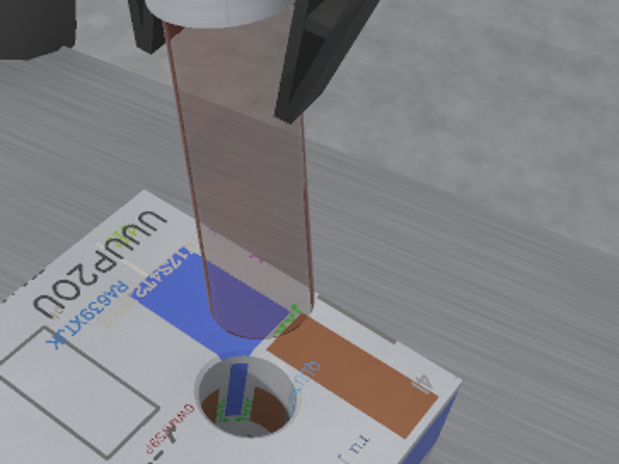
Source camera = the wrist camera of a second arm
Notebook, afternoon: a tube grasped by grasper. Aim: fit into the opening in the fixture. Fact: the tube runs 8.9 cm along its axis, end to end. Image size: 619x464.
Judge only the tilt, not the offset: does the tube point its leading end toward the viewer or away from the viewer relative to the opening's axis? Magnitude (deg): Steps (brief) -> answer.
If it were straight, the tube would be seen about 41° from end-on
It's seen about 46° from end-on
Its rear end leans 46 - 41 = 5° away from the viewer, so its leading end points toward the viewer
So: 5° toward
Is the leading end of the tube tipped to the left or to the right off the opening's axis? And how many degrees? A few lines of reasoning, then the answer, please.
Leading end at (262, 304)
50 mm back along its center line: (241, 119)
If it were straight, that would be at (288, 132)
The difference has a component of 49.3 px to the left
At about 5.28 px/mm, that's 49.3 / 5.28 = 9.3 mm
Its rear end leans asin(9.3 / 50) = 11° that way, so its leading end points to the right
So: 11° right
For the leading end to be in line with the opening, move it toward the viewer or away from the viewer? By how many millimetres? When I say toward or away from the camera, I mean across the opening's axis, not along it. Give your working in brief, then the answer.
Leading end at (262, 304), opening at (247, 392)
Gap along the axis ≈ 34.5 mm
Pushed straight in, it lands at (248, 392)
Its miss has a component of 0.2 px away from the viewer
Scale that way ≈ 3.24 px/mm
Offset = 0.2 / 3.24 = 0.1 mm
So: 0.1 mm toward
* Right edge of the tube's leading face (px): (309, 305)
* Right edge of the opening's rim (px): (297, 400)
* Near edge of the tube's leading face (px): (256, 338)
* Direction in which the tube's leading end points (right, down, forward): [0.14, 0.72, 0.68]
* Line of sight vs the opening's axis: 36°
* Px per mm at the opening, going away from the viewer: 3.2
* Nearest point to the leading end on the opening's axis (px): (261, 304)
